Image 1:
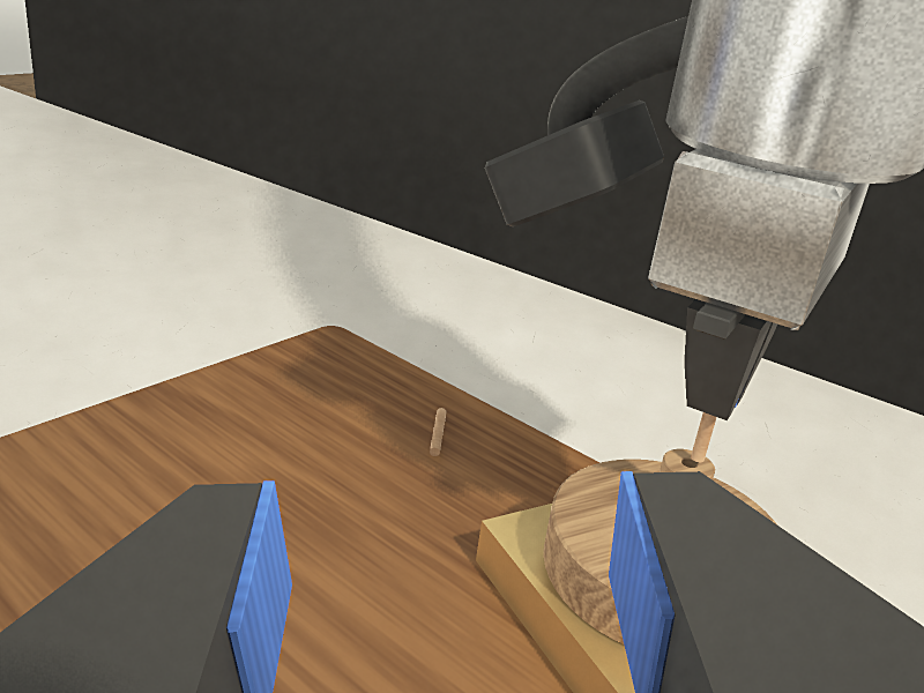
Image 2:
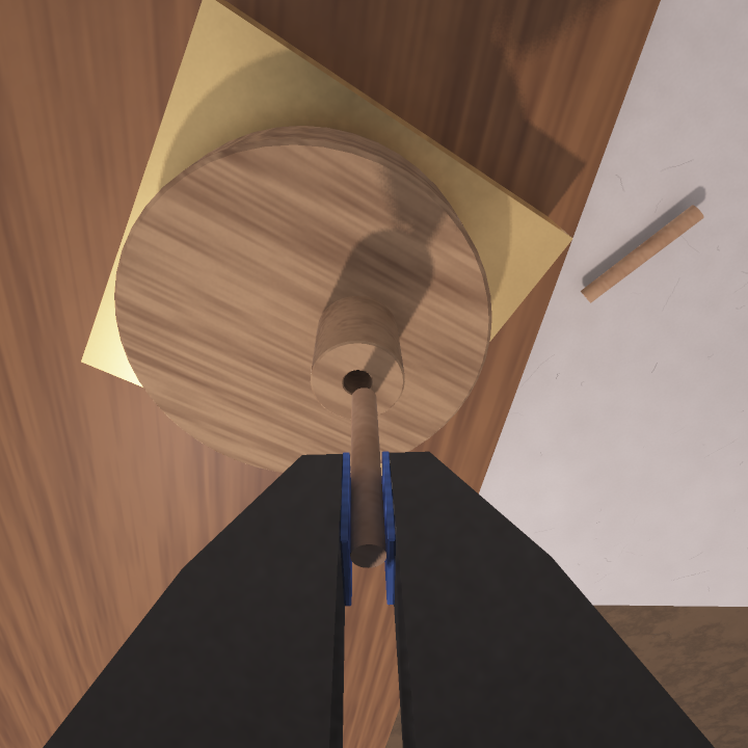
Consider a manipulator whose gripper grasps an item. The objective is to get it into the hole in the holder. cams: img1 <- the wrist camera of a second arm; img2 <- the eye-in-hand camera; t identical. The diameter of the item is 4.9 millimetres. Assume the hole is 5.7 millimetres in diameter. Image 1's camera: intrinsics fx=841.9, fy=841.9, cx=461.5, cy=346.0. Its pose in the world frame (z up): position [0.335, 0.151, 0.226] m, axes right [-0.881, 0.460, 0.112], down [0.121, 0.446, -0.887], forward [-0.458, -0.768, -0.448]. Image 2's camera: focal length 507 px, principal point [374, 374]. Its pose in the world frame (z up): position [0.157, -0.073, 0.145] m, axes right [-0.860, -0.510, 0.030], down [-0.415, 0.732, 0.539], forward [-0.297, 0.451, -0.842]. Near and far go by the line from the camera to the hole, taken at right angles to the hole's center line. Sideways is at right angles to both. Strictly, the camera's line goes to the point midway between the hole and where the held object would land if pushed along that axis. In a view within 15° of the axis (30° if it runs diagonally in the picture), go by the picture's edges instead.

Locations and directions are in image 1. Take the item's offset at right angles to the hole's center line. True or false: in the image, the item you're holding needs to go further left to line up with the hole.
True

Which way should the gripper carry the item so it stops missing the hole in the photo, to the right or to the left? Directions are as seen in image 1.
It should carry it to the left.

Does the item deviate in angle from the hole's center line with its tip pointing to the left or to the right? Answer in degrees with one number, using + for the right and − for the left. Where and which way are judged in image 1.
0

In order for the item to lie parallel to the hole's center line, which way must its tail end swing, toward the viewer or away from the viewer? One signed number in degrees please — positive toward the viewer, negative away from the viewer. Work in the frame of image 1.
0

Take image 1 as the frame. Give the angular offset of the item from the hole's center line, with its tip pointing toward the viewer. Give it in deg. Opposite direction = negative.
0
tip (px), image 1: [697, 458]
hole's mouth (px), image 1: [689, 462]
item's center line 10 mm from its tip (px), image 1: [704, 435]
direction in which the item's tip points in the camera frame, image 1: [-0.11, 0.89, 0.45]
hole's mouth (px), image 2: [357, 383]
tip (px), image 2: [363, 398]
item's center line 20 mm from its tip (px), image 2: [366, 469]
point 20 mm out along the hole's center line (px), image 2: [358, 450]
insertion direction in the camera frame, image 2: [-0.03, -0.54, 0.84]
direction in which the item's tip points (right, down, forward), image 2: [-0.03, -0.54, 0.84]
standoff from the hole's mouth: 2 mm
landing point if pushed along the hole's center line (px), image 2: [363, 391]
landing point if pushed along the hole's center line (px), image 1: [695, 463]

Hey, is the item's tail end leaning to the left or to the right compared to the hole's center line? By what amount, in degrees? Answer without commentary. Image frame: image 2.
0°
